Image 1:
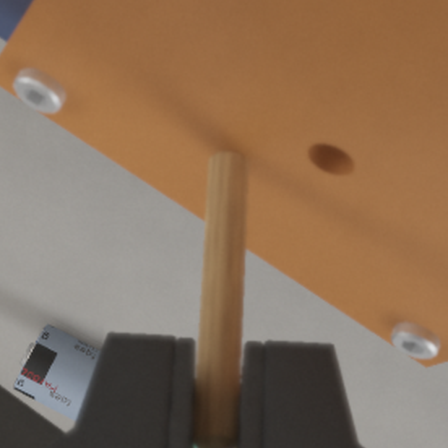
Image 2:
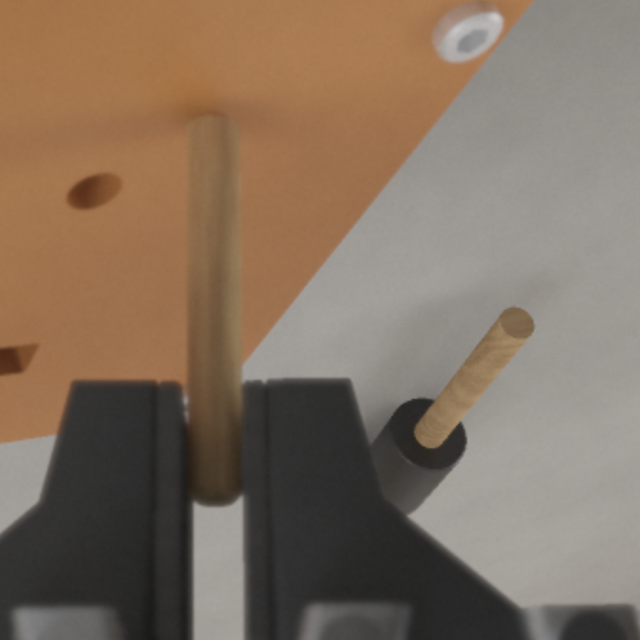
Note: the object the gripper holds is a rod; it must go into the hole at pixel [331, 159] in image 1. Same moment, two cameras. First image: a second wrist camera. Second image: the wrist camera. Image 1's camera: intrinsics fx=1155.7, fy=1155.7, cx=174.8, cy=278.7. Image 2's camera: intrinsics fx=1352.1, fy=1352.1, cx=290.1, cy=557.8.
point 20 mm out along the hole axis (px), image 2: [182, 405]
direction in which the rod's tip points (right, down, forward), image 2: [-0.02, -0.97, 0.25]
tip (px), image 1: [229, 157]
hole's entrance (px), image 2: [94, 191]

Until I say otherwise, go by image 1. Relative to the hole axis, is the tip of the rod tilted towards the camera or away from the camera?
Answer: away
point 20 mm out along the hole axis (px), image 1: [250, 333]
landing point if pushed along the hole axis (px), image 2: [210, 115]

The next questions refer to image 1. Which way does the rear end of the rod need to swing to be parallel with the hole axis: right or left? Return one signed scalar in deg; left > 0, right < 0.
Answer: +20
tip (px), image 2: [213, 122]
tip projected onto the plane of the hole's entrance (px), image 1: [231, 152]
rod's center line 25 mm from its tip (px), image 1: [217, 385]

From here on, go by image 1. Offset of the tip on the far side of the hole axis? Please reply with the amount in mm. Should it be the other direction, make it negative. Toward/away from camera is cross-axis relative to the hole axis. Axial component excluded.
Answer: +7

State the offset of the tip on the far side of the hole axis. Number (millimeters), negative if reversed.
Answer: +7
